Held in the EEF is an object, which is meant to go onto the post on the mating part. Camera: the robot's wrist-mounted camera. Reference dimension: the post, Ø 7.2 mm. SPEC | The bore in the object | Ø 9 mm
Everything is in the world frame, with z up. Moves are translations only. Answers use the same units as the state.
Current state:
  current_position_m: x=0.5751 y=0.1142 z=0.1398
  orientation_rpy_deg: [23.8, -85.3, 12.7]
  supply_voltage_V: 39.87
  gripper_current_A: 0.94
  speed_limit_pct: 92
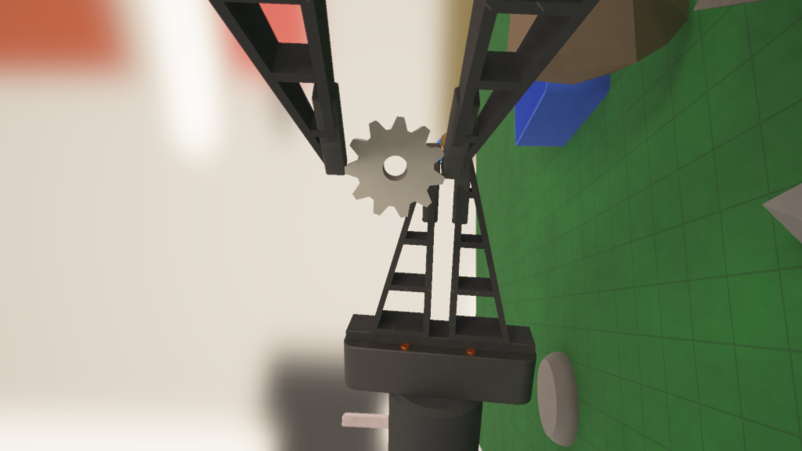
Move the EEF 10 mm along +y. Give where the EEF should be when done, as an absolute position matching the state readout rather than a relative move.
x=0.5751 y=0.1242 z=0.1398
